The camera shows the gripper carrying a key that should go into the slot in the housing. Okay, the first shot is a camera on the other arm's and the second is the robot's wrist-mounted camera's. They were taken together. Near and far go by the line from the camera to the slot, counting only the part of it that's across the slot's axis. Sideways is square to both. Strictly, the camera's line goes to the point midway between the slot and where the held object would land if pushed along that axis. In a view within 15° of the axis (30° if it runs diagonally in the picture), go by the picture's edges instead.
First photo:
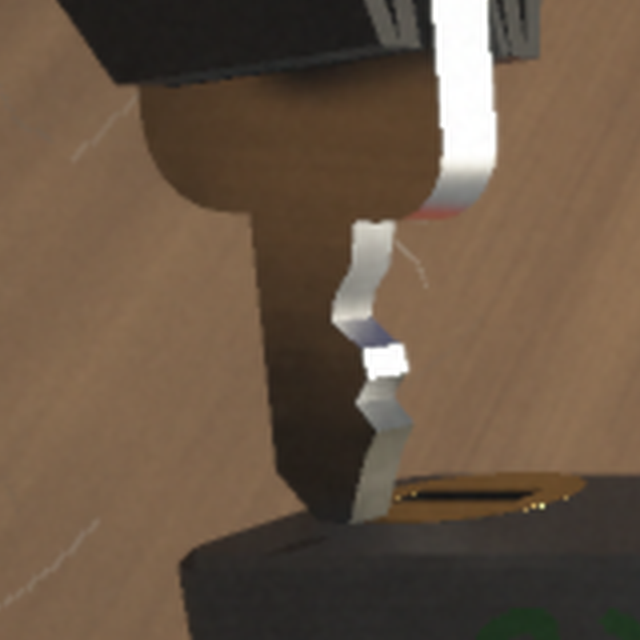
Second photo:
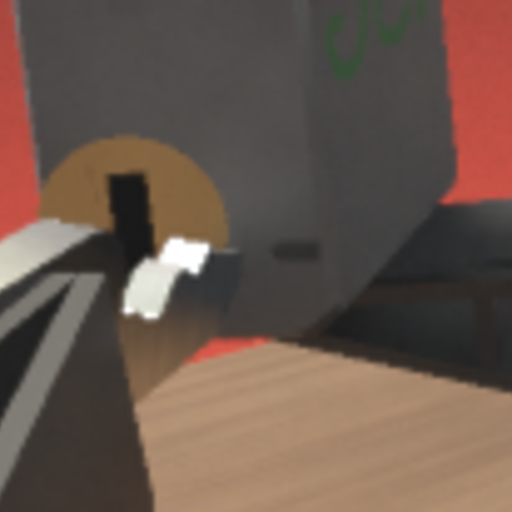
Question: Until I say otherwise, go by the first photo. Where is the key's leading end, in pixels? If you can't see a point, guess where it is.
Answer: (352, 517)

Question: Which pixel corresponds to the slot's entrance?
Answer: (468, 496)

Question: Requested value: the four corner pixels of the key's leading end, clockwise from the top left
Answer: (317, 521), (355, 510), (387, 514), (349, 524)

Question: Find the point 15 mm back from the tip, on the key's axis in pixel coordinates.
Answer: (332, 291)

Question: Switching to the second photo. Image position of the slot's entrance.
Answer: (133, 227)

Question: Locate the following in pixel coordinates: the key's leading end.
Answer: (223, 266)

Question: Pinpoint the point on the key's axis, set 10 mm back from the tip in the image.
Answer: (160, 314)

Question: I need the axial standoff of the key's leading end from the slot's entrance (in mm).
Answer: 0.2

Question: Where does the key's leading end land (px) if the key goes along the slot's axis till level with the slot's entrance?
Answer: (224, 265)

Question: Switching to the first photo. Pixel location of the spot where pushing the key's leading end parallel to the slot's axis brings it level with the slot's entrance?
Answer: (353, 521)

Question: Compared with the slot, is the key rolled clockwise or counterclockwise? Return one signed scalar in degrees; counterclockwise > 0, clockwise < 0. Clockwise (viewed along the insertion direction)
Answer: -11

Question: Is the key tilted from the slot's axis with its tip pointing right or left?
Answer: left

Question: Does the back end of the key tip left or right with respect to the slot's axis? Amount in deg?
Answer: 2 degrees right

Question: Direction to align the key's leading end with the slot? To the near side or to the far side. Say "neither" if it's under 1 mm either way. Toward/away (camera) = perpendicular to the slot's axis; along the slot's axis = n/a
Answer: far side
